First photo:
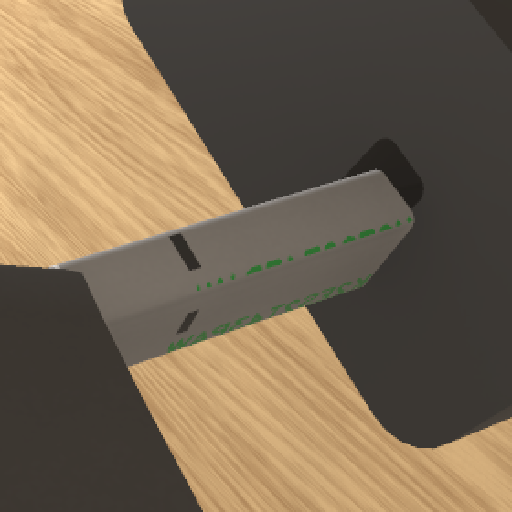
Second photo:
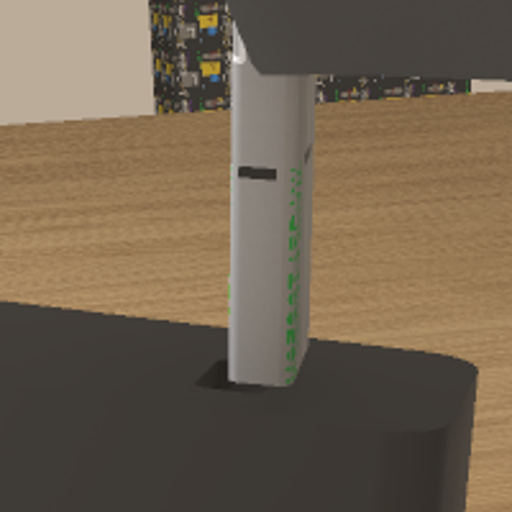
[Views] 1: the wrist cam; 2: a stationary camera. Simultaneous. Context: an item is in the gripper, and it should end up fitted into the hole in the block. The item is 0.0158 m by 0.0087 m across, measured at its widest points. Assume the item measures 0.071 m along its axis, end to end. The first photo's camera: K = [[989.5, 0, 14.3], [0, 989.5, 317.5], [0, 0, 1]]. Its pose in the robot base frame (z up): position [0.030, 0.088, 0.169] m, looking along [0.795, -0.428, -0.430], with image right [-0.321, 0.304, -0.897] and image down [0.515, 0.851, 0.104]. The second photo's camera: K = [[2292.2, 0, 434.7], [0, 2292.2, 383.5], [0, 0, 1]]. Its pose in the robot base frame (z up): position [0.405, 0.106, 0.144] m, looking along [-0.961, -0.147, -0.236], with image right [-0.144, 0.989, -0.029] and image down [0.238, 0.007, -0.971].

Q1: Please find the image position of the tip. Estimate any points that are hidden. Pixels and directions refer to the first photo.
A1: (368,230)
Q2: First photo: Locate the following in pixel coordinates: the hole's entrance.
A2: (366,202)
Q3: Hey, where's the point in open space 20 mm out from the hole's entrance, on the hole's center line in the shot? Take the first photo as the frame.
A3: (251,226)
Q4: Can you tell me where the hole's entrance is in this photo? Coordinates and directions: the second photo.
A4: (240,375)
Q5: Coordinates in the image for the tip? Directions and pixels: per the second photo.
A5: (269,360)
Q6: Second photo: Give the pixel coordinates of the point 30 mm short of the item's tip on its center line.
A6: (273,150)
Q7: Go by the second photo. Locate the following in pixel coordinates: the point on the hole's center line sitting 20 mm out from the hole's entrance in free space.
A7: (250,231)
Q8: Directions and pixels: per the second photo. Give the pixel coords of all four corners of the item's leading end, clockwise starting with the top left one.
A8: (248,334), (310,340), (291,387), (226,381)
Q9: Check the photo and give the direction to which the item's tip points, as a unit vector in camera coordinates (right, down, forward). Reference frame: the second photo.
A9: [-0.05, 0.91, 0.42]
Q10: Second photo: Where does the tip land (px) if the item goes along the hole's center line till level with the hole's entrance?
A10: (268,379)
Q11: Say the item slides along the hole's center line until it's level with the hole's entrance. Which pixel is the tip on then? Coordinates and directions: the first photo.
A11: (382,226)
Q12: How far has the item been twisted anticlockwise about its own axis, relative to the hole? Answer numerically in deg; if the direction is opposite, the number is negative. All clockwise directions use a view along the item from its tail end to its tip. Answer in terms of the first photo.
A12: 3
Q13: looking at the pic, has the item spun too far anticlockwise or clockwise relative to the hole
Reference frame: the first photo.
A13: anticlockwise
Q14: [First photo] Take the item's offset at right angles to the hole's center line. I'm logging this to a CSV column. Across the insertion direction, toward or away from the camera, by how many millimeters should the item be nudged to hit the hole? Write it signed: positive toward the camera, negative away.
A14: -1.6
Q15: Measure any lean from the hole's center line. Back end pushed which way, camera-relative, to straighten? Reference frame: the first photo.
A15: Toward the camera.
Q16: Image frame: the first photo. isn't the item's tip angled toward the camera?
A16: yes
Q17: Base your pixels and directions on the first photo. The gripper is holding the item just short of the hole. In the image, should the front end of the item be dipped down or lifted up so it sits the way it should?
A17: down
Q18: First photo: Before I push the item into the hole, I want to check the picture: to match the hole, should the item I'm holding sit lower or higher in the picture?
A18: higher
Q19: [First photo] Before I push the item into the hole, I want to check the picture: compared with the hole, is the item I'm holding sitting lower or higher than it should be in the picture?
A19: lower
